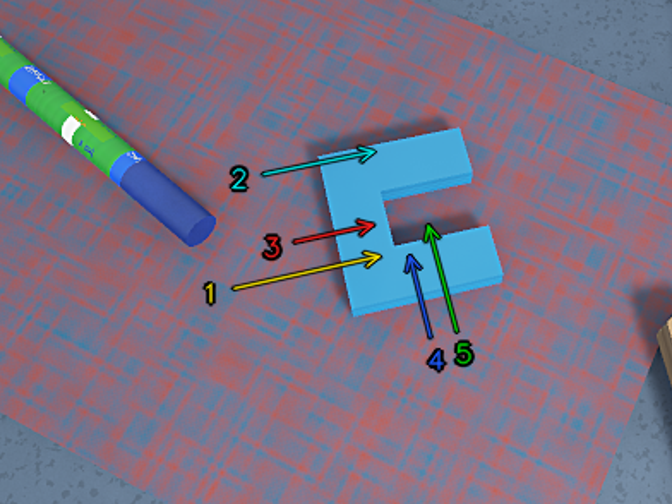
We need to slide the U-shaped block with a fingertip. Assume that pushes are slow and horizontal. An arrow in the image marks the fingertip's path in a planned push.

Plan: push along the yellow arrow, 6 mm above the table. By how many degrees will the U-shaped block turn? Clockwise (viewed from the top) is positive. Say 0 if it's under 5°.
-14
